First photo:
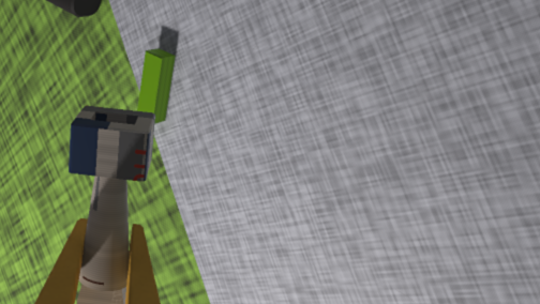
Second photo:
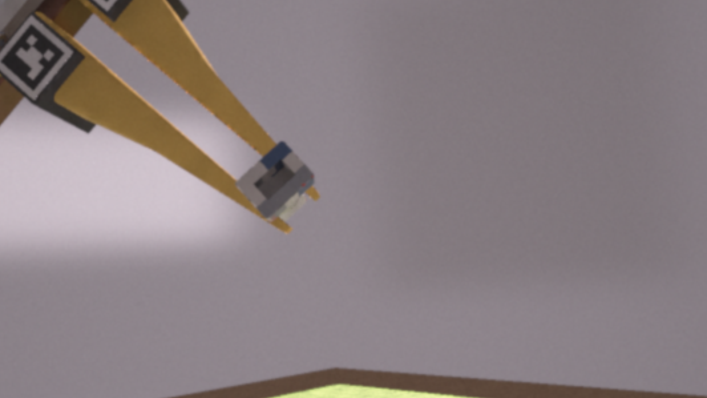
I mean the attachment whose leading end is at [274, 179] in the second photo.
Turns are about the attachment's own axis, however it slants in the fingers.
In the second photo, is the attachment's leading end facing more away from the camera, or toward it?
Toward

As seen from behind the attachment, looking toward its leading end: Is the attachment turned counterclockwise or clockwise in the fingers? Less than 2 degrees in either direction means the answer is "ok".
Counterclockwise
